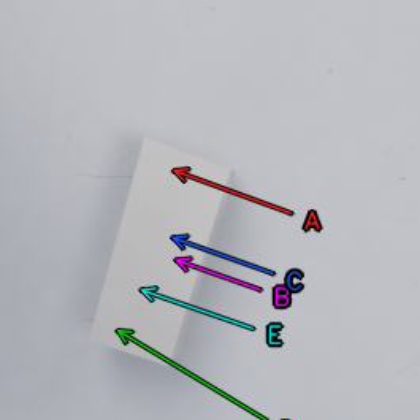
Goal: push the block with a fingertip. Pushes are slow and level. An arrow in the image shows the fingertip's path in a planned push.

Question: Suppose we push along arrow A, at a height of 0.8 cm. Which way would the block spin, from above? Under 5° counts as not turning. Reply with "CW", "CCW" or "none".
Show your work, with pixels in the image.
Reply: The push goes from (291, 213) to (174, 170).
In the image, it goes mostly left.
The center of mass is at (163, 254).
The push's line passes above the center of mass.
Pushing left, above the center of mass, turns it counterclockwise.
Answer: CCW
